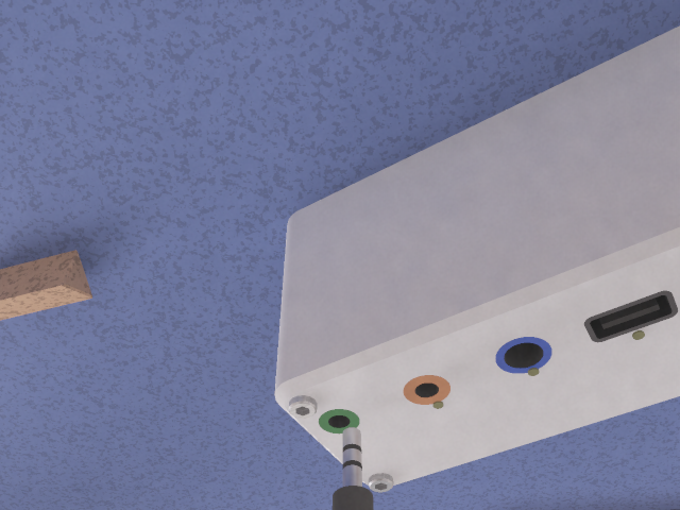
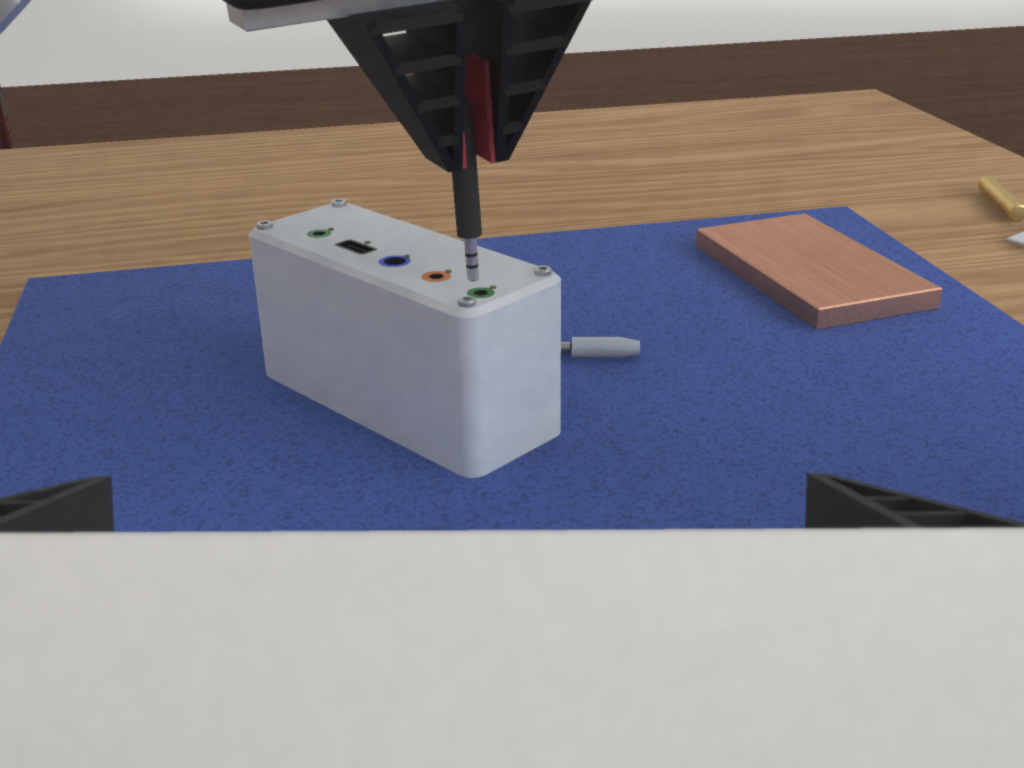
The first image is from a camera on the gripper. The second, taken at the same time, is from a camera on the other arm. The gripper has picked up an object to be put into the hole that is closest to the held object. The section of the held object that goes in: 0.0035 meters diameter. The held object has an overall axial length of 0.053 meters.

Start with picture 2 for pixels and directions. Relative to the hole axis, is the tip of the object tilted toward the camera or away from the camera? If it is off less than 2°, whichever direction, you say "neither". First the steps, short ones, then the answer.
If it were straight, the object would be seen about 68° from end-on
It's seen about 67° from end-on
Its tail end leans 68 - 67 = 1° toward the camera, so its tip points away from the camera
Answer: neither
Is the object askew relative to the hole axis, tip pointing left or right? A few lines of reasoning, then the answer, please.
Tip at (473, 279)
30 mm back along its center line: (465, 179)
If it were straight, that would be at (469, 178)
The difference has a component of 4.7 px left
At about 3.62 px/mm, that's 4.7 / 3.62 = 1.3 mm
Its tail end leans asin(1.3 / 30) = 2° that way, so its tip points right
Answer: right
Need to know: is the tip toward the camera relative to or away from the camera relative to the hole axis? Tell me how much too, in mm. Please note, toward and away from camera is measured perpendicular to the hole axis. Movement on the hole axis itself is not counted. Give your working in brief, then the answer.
Picture 2: tip at (473, 279), hole at (480, 292)
Picture 1: tip at (351, 431), hole at (339, 421)
Let g be the gap along the axis, d the offset away from picture 2's camera, and s the offset to the right in picture 2
s ≈ -2.0 mm
In picture 2 it looks 3.7 mm out along the axis: 0.92 g + 0.38 d = 3.7
In picture 1 it looks 2.4 mm across the axis (right is positive): 0.97 d - 0.24 s = 2.4
Solving: g = 3.2 mm, d = 2.0 mm
Answer: 2.0 mm away
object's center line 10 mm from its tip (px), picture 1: (352, 477)
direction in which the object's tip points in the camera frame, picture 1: [0.00, -0.62, 0.78]
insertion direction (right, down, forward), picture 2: [0.02, 0.89, 0.45]
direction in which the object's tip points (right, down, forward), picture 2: [0.06, 0.88, 0.47]
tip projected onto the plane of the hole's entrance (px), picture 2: (473, 290)
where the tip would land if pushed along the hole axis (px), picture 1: (351, 416)
